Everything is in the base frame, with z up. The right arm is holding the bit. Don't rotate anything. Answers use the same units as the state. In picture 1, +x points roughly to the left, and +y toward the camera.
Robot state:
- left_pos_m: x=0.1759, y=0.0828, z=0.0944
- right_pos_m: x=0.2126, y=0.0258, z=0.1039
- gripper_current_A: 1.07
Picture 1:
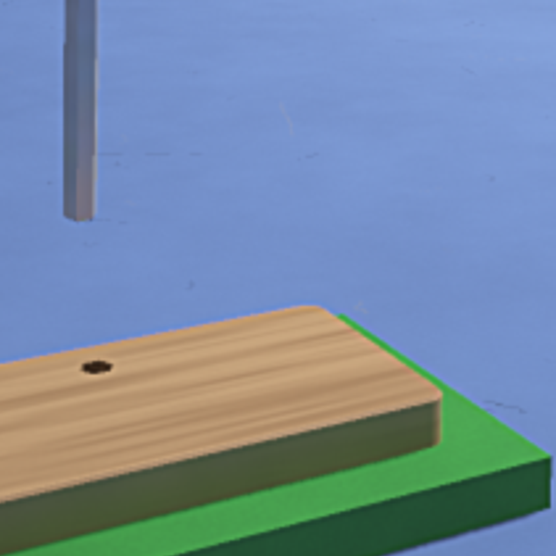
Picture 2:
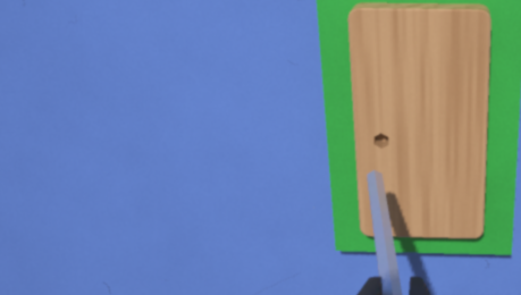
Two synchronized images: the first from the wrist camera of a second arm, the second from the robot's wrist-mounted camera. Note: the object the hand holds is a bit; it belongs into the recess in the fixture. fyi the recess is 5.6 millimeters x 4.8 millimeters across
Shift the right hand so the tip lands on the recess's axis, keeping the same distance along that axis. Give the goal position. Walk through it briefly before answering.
Now at x=0.2126, y=0.0258, z=0.1039
Move by x=-0.0010, y=-0.0013, z=0.0000
x: 0.2126 - 0.0010 = 0.2116
y: 0.0258 - 0.0013 = 0.0245
z: 0.1039 + 0.0000 = 0.1039
So: x=0.2116, y=0.0245, z=0.1039
